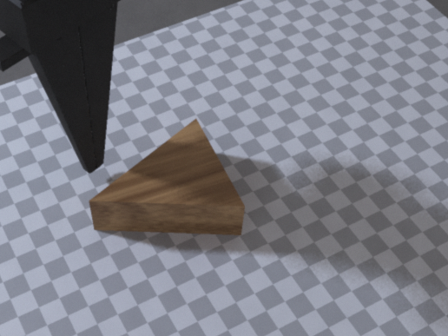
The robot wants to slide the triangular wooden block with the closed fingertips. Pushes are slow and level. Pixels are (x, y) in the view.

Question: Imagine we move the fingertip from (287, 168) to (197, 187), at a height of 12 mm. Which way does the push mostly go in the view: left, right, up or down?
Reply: left

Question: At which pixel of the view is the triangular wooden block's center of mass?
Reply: (177, 188)

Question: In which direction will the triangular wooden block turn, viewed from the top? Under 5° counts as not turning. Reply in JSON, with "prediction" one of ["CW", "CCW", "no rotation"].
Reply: {"prediction": "no rotation"}
